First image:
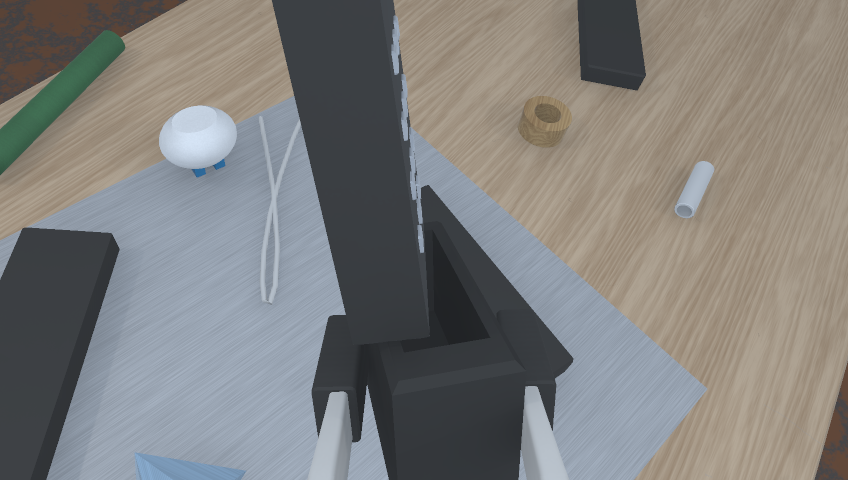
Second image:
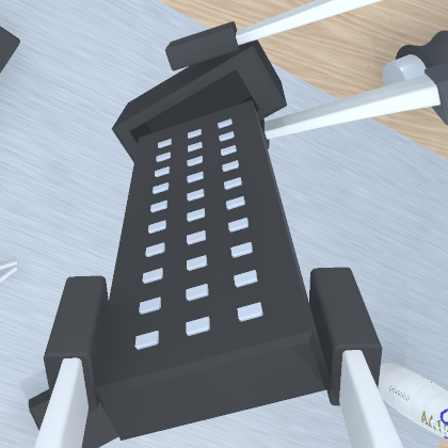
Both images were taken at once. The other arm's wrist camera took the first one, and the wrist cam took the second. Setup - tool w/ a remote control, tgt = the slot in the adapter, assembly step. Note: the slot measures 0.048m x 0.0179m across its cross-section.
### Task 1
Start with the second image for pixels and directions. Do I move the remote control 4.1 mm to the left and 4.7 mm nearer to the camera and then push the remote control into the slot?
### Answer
Not yet. Swing the remote control's tail end 5° to the left and 3° nearer to the camera, pivoting on its tip. Turn it 12° anticlockwise, as seen from its tail end. Then make that move, and slide it straight in.
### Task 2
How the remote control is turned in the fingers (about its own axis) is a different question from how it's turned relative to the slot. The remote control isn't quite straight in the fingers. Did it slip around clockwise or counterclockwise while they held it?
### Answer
It slipped around counterclockwise, 17 degrees.
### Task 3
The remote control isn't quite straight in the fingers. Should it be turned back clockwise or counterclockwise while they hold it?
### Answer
It should be turned back clockwise, 17 degrees.
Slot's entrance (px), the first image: (420, 281)
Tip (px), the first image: (393, 279)
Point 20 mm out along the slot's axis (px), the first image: (417, 204)
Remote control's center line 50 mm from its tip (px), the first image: (355, 64)
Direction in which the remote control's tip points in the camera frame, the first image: [0.12, 0.84, 0.52]
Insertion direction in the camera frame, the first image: [0.03, 0.87, 0.48]
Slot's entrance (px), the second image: (193, 120)
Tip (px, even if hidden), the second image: (201, 135)
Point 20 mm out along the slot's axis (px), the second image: (189, 136)
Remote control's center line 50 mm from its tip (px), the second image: (203, 194)
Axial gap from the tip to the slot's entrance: 1.7 mm
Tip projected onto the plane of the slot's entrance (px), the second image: (201, 134)
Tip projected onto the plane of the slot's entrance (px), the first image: (394, 285)
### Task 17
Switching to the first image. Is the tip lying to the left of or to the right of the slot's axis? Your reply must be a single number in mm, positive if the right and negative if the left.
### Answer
-6.1
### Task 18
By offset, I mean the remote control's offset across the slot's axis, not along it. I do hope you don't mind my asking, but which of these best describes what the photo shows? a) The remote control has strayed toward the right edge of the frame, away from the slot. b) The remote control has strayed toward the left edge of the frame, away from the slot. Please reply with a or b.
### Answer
b
